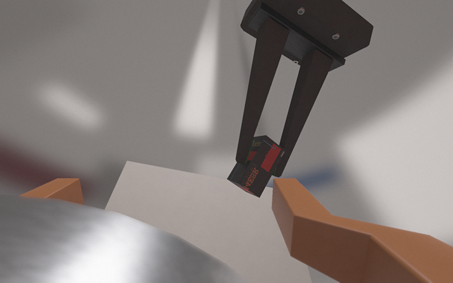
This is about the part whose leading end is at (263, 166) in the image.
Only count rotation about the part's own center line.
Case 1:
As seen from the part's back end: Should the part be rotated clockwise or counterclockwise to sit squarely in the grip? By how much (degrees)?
clockwise, 14°
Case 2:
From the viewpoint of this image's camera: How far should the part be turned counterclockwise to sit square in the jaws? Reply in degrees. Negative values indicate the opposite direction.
14
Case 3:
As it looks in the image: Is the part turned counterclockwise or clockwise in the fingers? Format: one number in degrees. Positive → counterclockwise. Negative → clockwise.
-14
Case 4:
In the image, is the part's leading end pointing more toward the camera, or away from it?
toward
